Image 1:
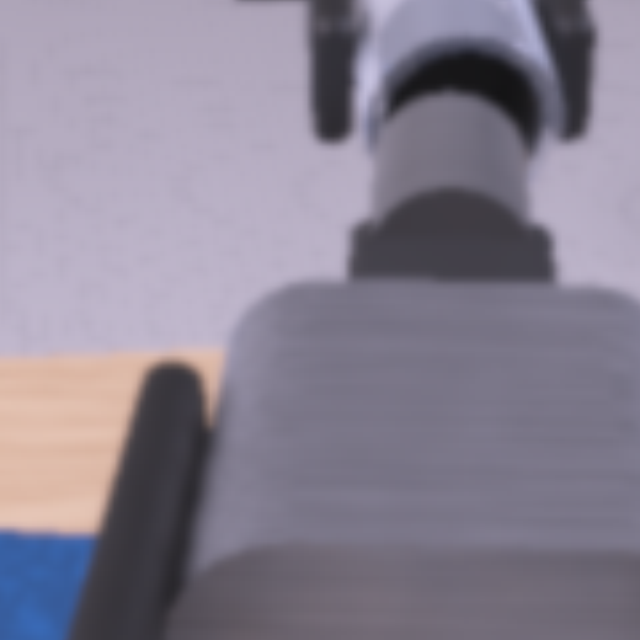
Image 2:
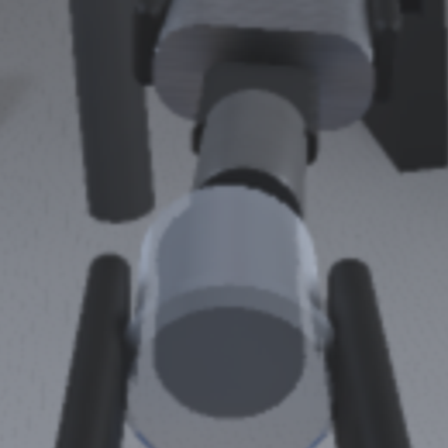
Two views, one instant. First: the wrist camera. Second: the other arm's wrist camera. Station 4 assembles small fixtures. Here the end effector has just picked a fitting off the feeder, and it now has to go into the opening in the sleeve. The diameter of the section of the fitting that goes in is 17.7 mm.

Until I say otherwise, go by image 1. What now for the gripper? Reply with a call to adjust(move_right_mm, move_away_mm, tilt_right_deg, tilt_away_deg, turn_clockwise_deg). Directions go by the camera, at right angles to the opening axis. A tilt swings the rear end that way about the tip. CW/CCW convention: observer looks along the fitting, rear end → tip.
adjust(2.6, 1.6, 5, 4, 0)
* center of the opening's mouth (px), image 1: (463, 123)
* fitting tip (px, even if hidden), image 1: (449, 160)
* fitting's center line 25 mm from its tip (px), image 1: (451, 270)
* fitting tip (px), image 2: (245, 215)
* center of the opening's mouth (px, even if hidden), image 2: (227, 261)
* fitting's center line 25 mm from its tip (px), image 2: (255, 132)
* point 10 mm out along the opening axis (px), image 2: (226, 223)
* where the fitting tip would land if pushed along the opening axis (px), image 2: (247, 255)
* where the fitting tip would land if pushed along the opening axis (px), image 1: (440, 116)
